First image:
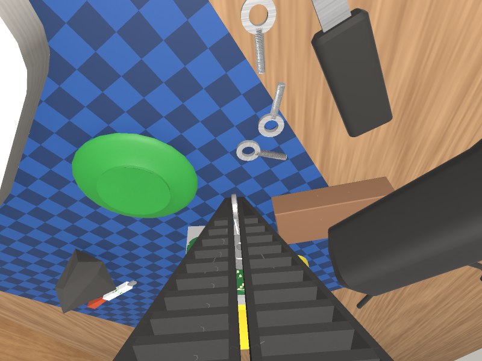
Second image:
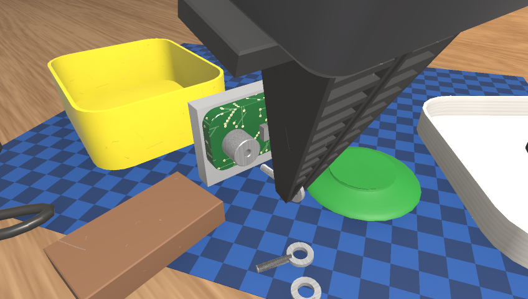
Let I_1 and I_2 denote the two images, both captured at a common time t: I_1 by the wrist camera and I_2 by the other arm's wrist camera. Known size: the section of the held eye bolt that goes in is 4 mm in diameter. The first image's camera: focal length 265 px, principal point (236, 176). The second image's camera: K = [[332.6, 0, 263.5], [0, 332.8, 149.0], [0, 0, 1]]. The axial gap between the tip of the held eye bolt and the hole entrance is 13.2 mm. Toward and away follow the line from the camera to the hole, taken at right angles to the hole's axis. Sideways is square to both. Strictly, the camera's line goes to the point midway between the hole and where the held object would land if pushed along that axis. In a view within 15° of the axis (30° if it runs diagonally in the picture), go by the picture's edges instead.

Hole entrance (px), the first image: (240, 246)
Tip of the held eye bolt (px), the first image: (239, 231)
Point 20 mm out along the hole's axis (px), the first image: (241, 228)
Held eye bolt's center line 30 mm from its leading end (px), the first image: (233, 198)
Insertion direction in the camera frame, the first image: [-0.01, 0.71, 0.71]
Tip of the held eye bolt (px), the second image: (262, 166)
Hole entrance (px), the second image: (247, 153)
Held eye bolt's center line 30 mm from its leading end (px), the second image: (302, 196)
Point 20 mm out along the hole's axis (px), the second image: (268, 170)
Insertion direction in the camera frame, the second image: [-0.59, -0.45, 0.67]
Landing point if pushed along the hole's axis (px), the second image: (249, 155)
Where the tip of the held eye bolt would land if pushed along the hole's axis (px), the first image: (238, 243)
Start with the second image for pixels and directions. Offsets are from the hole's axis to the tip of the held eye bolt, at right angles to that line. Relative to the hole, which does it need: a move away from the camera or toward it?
toward
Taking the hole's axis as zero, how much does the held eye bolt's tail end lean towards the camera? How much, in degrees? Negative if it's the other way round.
-6.7
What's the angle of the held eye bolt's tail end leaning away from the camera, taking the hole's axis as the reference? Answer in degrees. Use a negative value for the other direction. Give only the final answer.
+6.7
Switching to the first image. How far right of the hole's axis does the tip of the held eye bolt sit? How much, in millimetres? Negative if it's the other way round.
-1.1
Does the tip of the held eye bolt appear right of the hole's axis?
No
